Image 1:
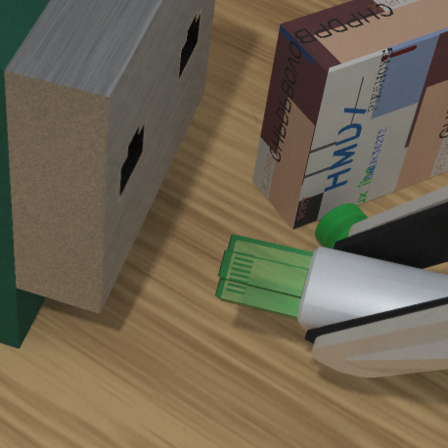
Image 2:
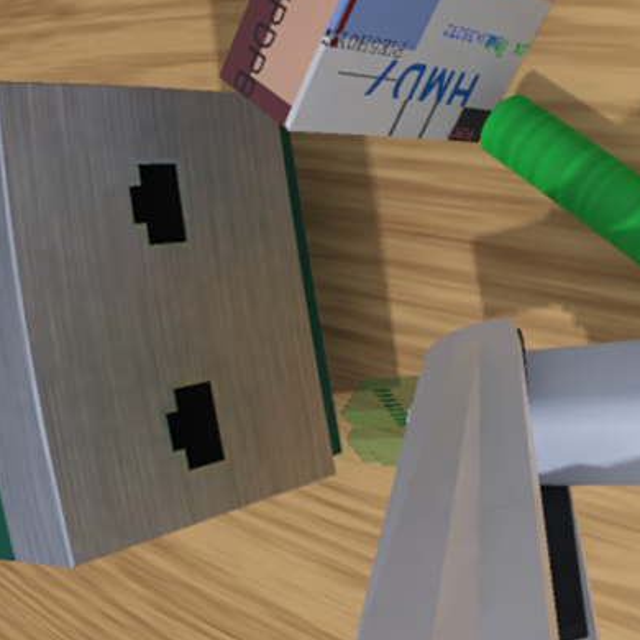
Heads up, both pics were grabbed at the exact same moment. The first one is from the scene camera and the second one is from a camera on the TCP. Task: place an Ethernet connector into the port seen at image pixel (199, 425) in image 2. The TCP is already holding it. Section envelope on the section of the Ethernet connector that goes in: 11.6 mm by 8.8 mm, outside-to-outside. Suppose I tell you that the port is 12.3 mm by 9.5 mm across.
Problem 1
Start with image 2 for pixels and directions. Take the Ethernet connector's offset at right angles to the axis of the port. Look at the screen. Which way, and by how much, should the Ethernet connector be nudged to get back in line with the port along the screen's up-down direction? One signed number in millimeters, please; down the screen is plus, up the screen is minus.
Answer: -1.9 mm

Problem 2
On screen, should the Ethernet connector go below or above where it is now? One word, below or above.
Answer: above

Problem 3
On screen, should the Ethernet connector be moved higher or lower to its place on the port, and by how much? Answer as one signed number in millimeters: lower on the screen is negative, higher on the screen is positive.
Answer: +1.9 mm

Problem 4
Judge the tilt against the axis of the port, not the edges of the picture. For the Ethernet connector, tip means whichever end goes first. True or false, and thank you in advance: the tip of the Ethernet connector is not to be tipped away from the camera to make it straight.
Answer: True

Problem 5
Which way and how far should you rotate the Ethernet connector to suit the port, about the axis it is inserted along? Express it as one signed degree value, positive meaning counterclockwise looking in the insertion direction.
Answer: -34°

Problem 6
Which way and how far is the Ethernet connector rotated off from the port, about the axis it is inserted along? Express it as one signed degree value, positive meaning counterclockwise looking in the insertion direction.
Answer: +34°

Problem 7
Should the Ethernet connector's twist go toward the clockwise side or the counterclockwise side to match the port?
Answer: clockwise

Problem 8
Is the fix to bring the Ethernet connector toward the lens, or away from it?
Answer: Toward the lens, 16.6 mm.

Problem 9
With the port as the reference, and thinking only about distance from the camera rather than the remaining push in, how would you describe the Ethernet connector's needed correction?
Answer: Closer to the camera
